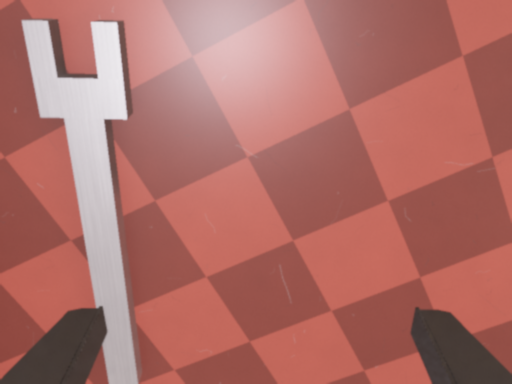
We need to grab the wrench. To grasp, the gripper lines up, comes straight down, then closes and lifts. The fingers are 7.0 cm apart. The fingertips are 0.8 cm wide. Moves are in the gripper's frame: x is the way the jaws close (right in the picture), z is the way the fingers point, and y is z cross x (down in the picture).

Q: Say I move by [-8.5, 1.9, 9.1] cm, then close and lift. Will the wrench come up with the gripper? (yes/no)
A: no
